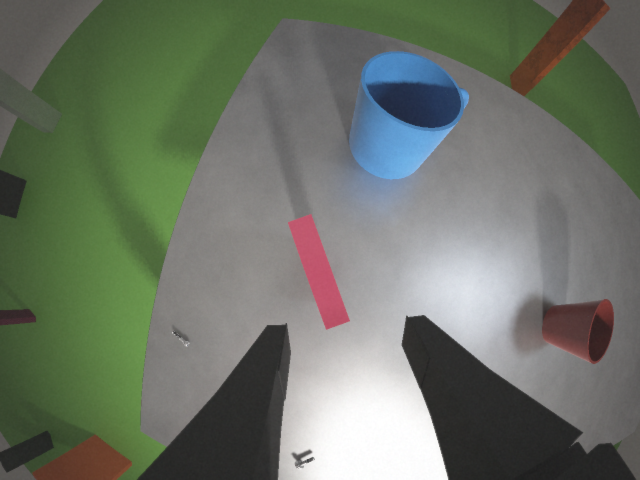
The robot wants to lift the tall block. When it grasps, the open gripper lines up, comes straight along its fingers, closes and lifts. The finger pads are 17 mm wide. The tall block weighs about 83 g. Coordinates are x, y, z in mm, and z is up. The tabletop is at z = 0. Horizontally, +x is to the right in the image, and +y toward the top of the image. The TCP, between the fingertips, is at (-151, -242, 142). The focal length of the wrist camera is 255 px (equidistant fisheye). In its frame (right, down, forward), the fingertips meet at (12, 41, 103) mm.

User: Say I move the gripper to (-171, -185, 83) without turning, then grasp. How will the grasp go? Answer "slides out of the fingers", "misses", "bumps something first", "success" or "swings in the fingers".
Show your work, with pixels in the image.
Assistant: Open fingertips: (272, 230) and (346, 226)
Their height above the table: 83 mm
Way in: clear.
The fingers overlap it by 45 mm from their tips.
Width at the pads: 15 mm
Once gripped, the pads press on it head-on.
Weight: about 83 g
Center of mass: (319, 272)
The pads can hold that.
Answer: success

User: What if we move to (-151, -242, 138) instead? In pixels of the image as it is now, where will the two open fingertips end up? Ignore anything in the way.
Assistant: (290, 336) and (400, 329)

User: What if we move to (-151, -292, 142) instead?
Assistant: (292, 433) and (396, 425)
